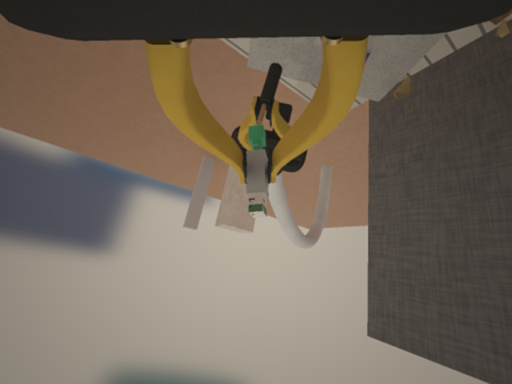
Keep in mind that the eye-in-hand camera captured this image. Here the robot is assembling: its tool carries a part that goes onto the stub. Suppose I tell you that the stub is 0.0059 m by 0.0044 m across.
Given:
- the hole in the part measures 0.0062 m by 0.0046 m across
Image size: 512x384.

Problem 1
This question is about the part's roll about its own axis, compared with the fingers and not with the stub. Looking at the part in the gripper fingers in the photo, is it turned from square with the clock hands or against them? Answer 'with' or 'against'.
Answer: against

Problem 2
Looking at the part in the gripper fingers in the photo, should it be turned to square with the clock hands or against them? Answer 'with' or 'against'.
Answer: with

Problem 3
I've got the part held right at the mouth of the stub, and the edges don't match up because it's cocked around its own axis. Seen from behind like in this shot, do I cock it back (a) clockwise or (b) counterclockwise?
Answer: a

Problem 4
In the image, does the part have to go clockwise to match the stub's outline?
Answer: Yes.

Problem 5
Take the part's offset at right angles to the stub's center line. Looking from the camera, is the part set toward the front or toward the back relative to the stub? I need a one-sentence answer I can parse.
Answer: It is set toward the front.

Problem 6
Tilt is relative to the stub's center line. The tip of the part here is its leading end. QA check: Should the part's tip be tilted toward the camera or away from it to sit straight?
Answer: The tip should be tilted 4° toward the camera.

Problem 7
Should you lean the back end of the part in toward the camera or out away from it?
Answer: away

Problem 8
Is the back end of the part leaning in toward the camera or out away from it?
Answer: toward

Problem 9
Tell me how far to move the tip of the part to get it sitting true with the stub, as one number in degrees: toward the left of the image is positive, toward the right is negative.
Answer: -15°
